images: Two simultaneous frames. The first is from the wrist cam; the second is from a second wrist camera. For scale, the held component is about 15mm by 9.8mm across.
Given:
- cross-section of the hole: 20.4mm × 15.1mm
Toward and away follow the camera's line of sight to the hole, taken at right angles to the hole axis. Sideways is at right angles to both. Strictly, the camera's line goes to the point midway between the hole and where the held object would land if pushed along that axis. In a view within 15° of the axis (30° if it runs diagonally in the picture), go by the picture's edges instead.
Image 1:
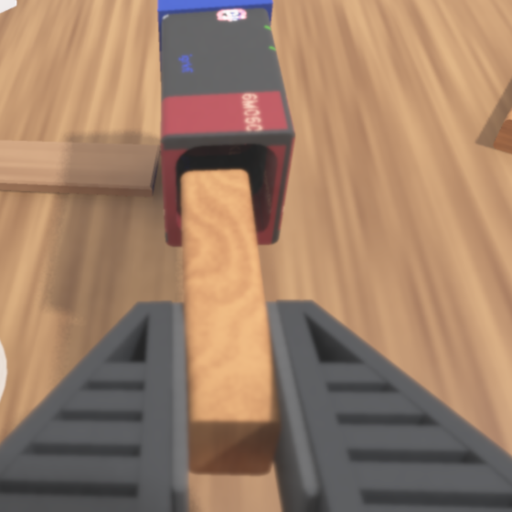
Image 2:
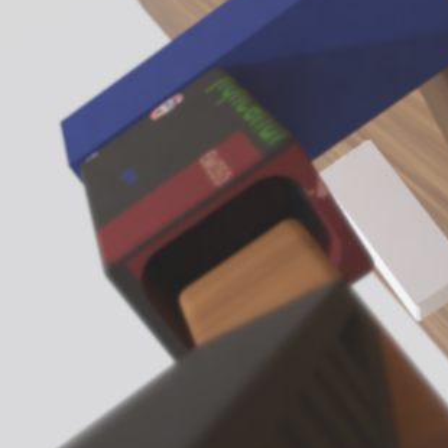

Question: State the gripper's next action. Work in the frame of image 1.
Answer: It's lined up and straight, so slide it straight in.
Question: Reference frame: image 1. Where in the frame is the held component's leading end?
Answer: (213, 207)
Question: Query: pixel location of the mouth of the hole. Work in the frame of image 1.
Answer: (224, 195)
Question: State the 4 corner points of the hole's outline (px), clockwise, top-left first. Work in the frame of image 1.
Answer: (174, 146), (280, 142), (267, 238), (177, 240)
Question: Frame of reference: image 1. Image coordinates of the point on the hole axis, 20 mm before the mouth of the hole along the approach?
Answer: (233, 297)
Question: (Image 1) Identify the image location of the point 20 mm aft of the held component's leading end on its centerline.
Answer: (221, 313)
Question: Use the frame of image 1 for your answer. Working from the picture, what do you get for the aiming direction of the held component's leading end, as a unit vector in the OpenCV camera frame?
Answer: [0.06, -0.75, 0.66]
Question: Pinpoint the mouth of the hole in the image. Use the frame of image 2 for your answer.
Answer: (243, 268)
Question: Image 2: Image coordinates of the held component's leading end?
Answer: (258, 289)
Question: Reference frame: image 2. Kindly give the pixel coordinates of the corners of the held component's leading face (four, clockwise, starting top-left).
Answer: (174, 296), (294, 214), (340, 282), (224, 360)
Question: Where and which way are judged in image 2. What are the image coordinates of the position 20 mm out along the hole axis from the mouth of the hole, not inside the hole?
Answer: (295, 359)
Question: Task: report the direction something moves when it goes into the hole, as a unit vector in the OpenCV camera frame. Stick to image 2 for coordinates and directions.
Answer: [-0.15, -0.38, 0.91]
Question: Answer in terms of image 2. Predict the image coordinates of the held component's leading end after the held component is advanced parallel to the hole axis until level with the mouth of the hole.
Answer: (253, 280)
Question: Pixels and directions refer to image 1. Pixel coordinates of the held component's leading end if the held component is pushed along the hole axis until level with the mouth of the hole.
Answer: (212, 196)
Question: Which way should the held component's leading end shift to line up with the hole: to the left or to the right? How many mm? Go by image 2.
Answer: 0 mm
